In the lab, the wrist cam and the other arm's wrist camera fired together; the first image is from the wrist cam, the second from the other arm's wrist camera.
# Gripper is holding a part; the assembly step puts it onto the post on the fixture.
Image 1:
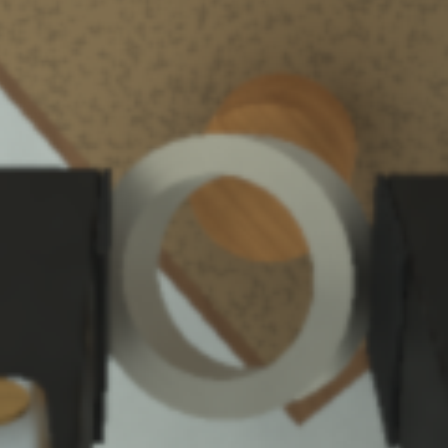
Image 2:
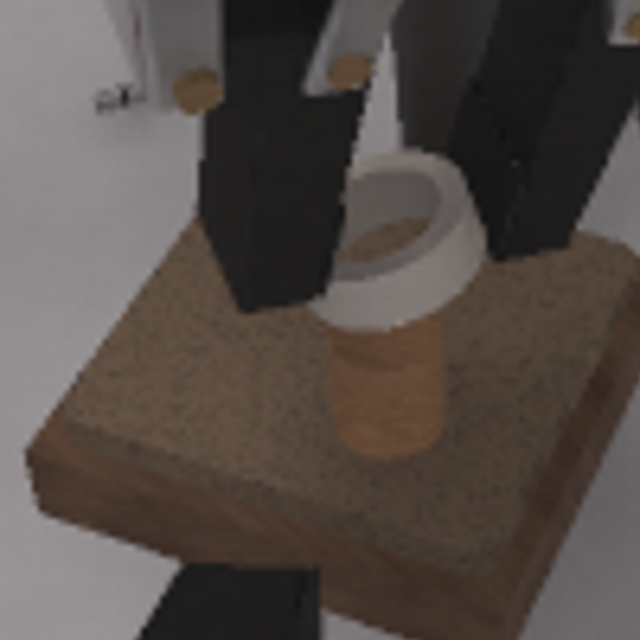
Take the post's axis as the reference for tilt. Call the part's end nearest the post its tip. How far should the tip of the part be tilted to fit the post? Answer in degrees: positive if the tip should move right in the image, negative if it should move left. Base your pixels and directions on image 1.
-13°
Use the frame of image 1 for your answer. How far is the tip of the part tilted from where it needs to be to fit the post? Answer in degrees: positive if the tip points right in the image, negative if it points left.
+13°
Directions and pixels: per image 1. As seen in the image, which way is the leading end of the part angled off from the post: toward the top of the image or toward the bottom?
bottom
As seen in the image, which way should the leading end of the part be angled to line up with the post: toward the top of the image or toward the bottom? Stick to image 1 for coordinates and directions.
top
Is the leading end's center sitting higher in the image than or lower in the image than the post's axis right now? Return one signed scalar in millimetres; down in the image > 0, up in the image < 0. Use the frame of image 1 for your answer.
+3.9
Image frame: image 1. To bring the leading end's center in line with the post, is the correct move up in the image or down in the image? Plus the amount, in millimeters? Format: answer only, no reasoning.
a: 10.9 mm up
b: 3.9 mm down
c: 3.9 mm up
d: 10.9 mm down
c
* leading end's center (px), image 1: (248, 269)
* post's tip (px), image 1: (266, 183)
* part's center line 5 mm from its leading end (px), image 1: (228, 273)
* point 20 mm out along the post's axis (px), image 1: (243, 239)
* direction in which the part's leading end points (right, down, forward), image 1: [0.38, 0.10, 0.92]
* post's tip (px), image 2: (386, 327)
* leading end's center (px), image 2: (395, 264)
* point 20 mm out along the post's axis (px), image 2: (381, 210)
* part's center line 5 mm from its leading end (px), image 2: (381, 233)
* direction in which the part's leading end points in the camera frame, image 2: [0.27, 0.71, 0.66]
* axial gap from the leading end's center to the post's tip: 14.7 mm
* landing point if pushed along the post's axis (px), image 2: (398, 348)
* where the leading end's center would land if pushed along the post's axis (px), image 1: (265, 225)
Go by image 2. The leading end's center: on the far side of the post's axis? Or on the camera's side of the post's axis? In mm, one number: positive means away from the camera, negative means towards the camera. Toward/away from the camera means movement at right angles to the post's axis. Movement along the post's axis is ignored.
-3.7
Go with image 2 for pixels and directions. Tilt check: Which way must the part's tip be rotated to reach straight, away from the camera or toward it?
The tip must be rotated 5° away from the camera.
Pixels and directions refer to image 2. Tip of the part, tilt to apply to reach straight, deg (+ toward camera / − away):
-5°
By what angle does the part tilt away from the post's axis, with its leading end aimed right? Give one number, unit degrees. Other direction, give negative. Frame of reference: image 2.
+16
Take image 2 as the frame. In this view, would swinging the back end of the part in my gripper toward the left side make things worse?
Yes
